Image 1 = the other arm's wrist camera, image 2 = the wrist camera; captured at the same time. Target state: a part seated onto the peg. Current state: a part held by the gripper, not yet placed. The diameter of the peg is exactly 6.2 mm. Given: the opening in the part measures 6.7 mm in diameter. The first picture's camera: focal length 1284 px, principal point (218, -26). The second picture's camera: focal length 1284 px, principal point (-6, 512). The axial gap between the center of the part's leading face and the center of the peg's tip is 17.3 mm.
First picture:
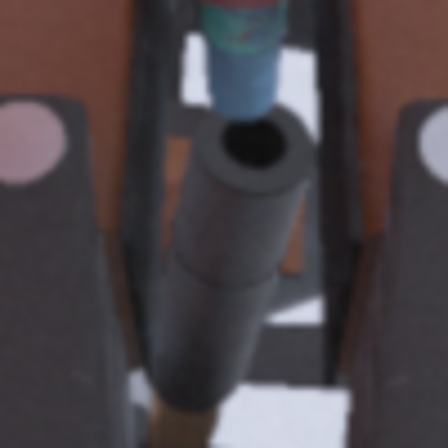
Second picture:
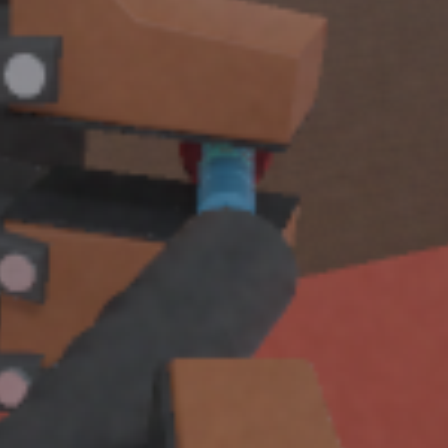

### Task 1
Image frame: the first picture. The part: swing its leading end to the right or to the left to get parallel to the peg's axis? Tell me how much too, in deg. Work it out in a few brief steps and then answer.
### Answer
Leading end at (254, 141)
50 mm back along its center line: (190, 377)
If it were straight, that would be at (250, 254)
The difference has a component of 55.5 px to the left
At about 7.76 px/mm, that's 55.5 / 7.76 = 7.2 mm
Its rear end leans asin(7.2 / 50) = 8° that way, so its leading end points to the right
Answer: Left, 8°

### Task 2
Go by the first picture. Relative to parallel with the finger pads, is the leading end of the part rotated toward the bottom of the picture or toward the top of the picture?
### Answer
Up

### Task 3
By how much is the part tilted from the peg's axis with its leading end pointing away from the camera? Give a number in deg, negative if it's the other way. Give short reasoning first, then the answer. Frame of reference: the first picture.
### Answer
Leading end at (254, 141)
50 mm back along its center line: (190, 377)
If it were straight, that would be at (250, 254)
The difference has a component of 129.3 px nearer to the camera
At about 7.91 px/mm, that's 129.3 / 7.91 = 16.3 mm
Its rear end leans asin(16.3 / 50) = 19° that way, so its leading end points further from the camera
Answer: 19
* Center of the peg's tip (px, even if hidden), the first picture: (242, 88)
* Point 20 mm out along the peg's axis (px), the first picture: (241, 156)
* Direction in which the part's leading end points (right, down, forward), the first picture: [0.14, -0.68, -0.72]
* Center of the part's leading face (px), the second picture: (233, 268)
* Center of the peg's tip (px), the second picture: (225, 223)
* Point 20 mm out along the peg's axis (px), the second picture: (224, 291)
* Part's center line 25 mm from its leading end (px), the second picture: (123, 404)
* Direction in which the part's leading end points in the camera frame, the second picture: [0.47, -0.56, 0.68]
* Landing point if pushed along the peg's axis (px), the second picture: (233, 212)
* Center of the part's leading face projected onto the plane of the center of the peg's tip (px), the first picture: (256, 80)

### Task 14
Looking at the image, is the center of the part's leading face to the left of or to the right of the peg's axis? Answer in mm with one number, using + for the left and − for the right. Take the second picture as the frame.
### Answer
-0.8

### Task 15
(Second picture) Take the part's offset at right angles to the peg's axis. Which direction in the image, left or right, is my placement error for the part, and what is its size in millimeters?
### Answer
Right, 0.8 mm
